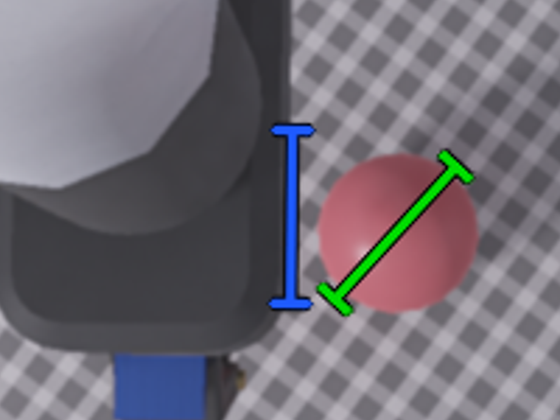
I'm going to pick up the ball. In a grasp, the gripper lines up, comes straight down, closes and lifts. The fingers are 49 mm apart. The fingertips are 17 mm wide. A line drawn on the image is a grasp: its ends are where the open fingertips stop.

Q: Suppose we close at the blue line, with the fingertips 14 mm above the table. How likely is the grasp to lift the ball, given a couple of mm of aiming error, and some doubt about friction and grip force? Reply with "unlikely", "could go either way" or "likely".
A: unlikely
